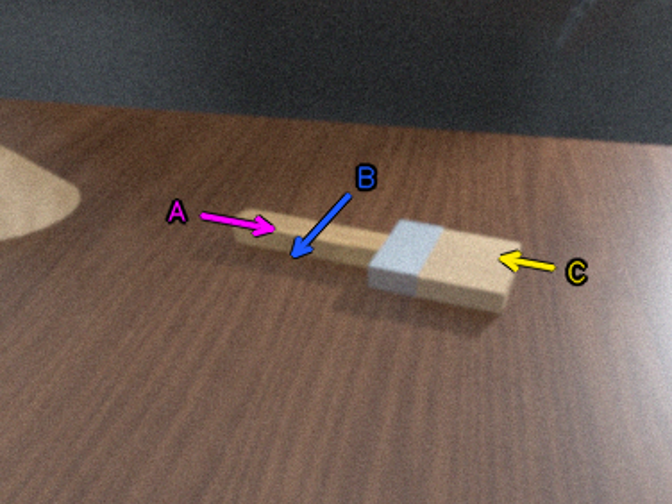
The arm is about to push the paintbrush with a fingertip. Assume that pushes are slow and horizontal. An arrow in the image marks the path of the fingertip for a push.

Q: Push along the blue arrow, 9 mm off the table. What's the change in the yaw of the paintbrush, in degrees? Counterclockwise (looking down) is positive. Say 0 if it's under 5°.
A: 24
